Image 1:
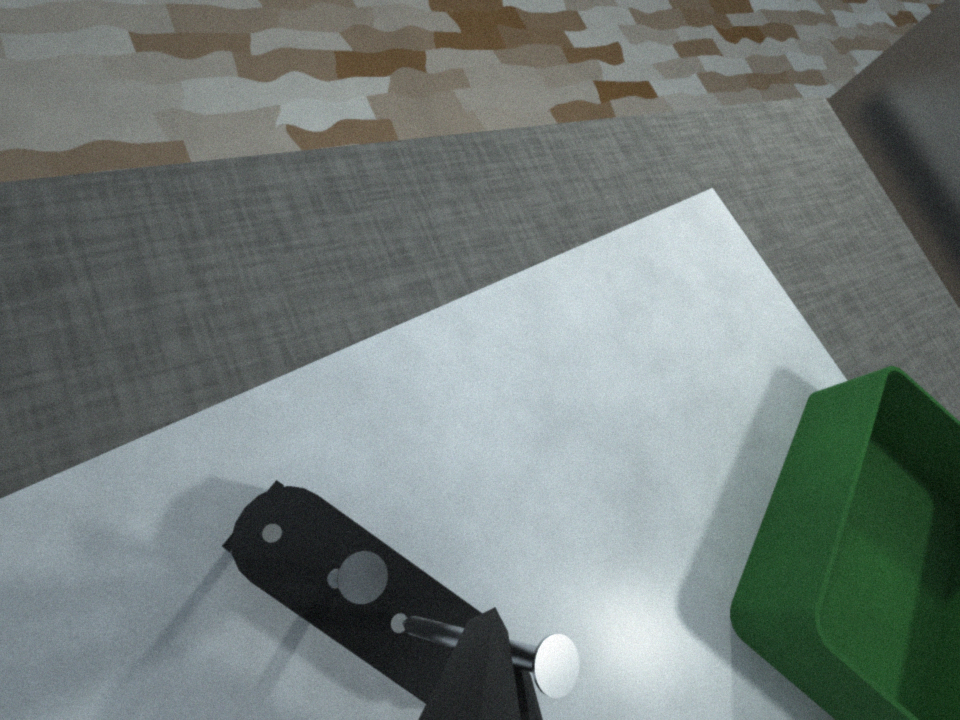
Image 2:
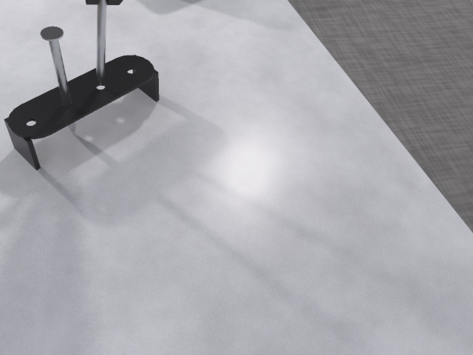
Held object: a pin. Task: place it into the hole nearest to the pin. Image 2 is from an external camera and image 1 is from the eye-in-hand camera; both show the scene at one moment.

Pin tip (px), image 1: (402, 622)
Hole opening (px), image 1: (399, 623)
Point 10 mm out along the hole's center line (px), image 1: (407, 625)
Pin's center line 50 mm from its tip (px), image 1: (484, 645)
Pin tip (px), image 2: (100, 84)
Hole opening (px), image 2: (100, 86)
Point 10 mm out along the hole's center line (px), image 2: (98, 74)
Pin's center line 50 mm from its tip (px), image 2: (101, 9)
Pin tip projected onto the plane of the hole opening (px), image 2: (100, 85)
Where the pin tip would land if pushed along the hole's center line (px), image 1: (401, 622)

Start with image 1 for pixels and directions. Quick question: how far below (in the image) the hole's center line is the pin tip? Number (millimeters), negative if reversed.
-0.3

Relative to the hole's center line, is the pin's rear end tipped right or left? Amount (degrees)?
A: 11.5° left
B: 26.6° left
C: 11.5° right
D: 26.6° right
C

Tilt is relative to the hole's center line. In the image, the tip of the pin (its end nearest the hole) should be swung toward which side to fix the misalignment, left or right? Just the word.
right

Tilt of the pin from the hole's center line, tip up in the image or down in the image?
Up

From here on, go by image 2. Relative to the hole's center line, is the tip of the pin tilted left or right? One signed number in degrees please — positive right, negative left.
-7.8

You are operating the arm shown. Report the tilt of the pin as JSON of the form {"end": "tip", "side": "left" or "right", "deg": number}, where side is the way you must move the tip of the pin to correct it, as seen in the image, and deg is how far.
{"end": "tip", "side": "right", "deg": 7.8}
